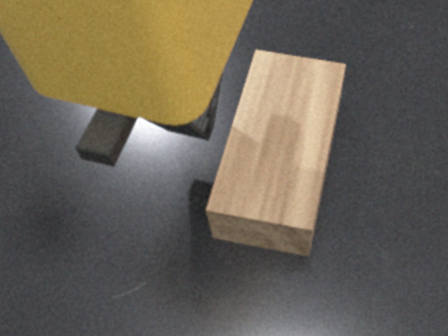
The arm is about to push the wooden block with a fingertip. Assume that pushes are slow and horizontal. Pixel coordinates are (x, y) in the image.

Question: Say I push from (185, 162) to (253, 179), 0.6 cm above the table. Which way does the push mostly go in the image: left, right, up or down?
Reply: right

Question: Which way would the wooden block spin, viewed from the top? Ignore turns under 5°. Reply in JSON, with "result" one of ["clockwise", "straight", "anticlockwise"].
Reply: {"result": "anticlockwise"}
